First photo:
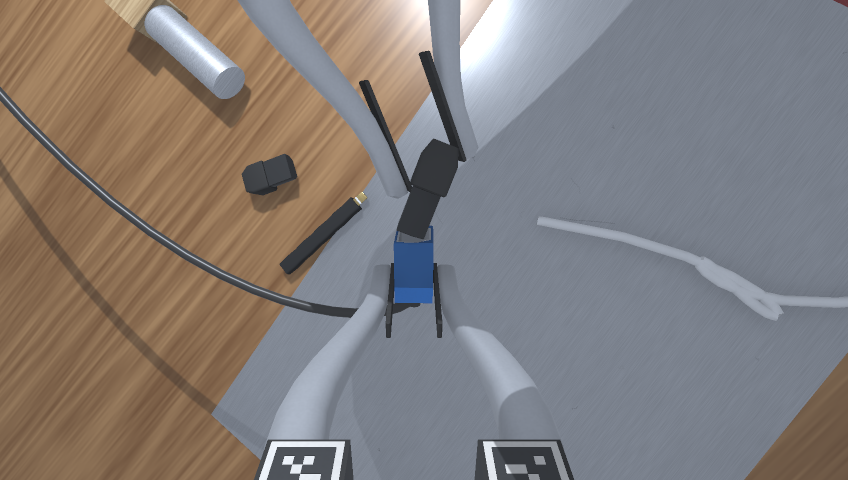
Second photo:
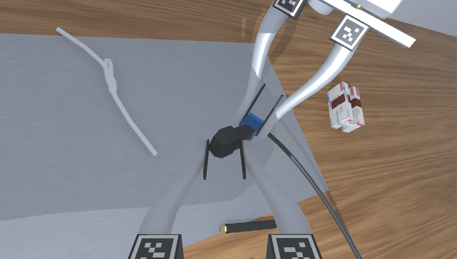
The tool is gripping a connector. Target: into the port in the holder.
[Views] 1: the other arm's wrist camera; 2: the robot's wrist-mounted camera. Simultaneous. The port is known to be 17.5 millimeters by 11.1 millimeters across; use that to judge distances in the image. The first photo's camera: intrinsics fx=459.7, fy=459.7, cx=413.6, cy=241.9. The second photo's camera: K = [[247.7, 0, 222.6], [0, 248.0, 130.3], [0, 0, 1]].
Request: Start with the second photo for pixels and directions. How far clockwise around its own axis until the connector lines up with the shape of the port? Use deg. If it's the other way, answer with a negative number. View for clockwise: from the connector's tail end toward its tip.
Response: -1
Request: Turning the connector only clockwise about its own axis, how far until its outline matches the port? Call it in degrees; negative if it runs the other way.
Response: -1
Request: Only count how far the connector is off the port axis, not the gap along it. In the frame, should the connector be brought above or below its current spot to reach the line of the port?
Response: Below
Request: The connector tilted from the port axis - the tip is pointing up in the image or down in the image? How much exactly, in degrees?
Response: Down, 2 deg
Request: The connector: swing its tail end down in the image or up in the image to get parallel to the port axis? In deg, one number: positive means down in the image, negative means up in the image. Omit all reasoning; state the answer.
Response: +2
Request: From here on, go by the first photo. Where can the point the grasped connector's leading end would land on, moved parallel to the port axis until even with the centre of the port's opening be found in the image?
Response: (410, 238)
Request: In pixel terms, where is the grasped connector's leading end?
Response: (410, 231)
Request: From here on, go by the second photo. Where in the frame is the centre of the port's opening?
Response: (242, 136)
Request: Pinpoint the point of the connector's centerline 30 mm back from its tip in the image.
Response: (218, 145)
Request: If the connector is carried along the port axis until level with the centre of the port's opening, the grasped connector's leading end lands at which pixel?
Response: (247, 132)
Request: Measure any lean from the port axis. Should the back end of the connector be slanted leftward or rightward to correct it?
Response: It should be slanted rightward.
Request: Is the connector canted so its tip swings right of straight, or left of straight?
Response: Right
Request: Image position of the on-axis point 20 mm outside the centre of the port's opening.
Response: (233, 147)
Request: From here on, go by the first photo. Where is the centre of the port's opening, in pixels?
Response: (414, 233)
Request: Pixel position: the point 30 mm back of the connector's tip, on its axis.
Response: (441, 153)
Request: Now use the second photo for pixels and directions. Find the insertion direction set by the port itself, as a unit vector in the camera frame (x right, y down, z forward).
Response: [0.38, -0.38, 0.84]
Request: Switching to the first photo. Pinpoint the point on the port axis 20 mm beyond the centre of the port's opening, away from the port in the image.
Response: (414, 181)
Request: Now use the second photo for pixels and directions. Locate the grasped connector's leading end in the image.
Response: (246, 133)
